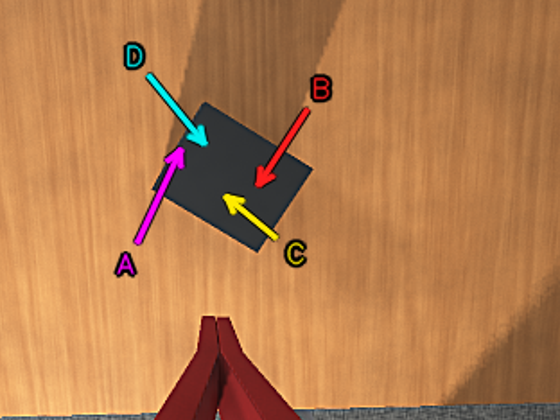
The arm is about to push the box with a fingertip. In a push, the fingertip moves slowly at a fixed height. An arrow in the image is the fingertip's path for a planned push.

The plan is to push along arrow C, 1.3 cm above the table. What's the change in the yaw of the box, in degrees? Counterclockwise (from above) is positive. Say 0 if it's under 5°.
-32
